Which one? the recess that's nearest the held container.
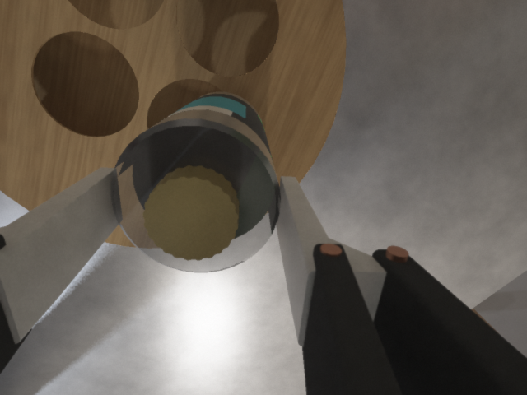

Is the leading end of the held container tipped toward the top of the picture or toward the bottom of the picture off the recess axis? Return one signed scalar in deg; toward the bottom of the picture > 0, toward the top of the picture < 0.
1
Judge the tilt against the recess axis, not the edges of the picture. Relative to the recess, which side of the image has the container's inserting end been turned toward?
Right
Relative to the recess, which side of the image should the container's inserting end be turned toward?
Left
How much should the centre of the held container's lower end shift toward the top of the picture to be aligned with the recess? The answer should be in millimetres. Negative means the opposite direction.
6.1
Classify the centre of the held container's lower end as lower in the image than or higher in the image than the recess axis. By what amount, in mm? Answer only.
lower, 6.1 mm
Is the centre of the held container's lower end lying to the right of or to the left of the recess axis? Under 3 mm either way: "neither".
right
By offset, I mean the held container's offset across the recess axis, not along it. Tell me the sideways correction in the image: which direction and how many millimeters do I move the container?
Left, 20.4 mm
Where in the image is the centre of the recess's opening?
(194, 127)
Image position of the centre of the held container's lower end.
(222, 136)
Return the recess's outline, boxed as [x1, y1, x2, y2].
[146, 78, 239, 170]
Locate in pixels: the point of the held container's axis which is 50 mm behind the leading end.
(216, 153)
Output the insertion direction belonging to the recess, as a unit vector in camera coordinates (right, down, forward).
[-0.12, -0.40, 0.91]
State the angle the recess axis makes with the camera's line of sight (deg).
12°
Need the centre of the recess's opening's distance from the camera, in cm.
23.8 cm
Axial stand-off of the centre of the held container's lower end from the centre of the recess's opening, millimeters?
Hard to tell when looking along the axis: about 0 to 21 mm. A side view would help.
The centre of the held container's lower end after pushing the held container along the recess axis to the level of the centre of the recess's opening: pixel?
(222, 135)
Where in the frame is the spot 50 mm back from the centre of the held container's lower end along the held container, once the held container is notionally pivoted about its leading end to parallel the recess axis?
(222, 154)
